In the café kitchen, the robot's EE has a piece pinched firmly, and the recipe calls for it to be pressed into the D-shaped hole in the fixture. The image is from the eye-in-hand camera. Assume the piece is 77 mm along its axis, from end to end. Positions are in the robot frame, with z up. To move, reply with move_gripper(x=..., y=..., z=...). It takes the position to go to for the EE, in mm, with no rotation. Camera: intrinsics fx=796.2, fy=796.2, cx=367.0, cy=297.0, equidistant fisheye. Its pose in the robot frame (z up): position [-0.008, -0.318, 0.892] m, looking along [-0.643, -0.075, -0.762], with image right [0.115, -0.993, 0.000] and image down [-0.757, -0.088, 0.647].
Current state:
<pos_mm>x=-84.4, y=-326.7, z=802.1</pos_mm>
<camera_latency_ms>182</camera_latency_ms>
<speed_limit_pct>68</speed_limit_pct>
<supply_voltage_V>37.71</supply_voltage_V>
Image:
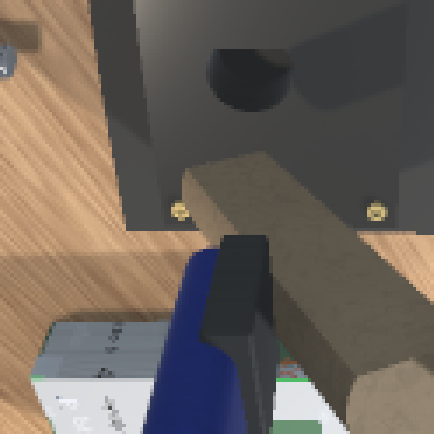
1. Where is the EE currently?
x=-84.4, y=-326.7, z=802.1
